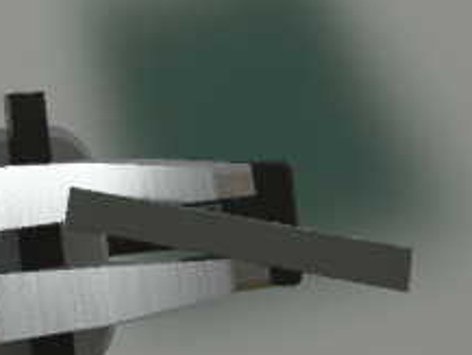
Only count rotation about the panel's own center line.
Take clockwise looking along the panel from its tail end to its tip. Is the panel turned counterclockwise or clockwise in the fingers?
Counterclockwise

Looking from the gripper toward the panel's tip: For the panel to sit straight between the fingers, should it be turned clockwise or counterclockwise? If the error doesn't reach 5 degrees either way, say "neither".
Clockwise

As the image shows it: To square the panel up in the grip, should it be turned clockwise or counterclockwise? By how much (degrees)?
Counterclockwise, 16 degrees

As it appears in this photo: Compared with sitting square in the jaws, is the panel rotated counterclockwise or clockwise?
Clockwise
